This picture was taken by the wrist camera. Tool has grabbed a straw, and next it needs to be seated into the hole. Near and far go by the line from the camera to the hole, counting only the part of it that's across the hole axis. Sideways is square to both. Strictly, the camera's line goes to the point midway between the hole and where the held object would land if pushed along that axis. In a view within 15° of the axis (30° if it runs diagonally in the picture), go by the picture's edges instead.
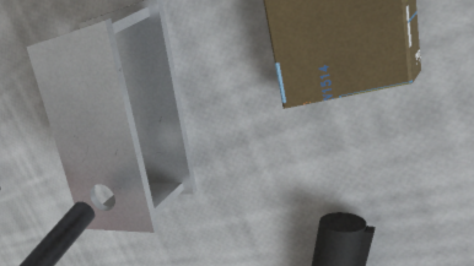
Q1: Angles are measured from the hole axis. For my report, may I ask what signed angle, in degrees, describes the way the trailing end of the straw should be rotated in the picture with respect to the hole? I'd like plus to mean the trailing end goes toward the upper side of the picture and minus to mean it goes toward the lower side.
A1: +8°
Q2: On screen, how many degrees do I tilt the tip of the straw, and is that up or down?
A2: 8°, down
